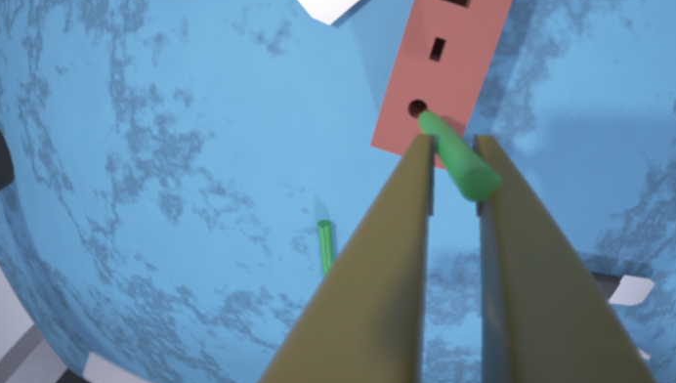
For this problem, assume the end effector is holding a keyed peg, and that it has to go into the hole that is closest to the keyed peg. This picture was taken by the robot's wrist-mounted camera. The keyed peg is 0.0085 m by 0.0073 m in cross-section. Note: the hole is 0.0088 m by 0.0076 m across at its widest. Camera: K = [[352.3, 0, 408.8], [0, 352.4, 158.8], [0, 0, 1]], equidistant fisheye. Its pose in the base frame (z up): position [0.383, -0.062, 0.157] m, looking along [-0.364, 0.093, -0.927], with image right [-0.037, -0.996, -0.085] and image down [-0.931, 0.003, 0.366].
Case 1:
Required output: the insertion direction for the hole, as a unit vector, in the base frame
[0.00, 0.00, -1.00]
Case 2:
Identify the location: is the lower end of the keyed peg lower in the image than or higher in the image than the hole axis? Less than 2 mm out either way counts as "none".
none
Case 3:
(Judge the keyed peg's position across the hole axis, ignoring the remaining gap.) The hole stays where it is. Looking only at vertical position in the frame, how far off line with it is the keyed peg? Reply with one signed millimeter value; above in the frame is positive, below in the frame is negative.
-1.3 mm
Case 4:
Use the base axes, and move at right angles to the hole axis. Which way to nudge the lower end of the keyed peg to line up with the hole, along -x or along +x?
+x
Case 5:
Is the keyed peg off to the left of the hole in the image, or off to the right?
It's off to the right.
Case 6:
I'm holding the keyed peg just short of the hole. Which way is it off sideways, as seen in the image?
Right.
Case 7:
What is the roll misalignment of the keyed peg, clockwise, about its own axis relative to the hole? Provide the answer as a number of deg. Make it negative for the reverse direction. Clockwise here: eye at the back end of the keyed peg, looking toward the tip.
-18.0
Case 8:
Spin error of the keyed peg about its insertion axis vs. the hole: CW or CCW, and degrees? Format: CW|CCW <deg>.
CCW 18.0
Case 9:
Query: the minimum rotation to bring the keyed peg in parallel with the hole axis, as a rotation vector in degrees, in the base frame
[-12, -3, 0]
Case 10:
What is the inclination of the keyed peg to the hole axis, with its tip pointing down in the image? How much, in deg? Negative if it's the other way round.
3.1
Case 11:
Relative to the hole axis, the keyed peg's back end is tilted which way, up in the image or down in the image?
Up
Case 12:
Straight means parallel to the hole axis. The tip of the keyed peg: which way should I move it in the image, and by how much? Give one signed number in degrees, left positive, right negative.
-11.4°
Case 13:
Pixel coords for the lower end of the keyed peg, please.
(428, 121)
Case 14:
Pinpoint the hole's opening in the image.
(417, 109)
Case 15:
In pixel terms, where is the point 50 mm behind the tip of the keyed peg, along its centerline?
(467, 172)
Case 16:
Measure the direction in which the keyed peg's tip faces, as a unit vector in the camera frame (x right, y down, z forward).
[-0.11, -0.31, 0.94]
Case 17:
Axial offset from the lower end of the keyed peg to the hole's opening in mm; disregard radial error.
Can't tell exactly from nearly end-on: roughly 9 to 23 mm. A side view would help.
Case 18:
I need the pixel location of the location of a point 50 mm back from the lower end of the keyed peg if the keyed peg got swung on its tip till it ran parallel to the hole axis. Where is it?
(420, 184)
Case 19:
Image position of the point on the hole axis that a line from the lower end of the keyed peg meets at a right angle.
(415, 117)
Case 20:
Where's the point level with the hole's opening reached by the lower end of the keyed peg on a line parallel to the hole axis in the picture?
(429, 112)
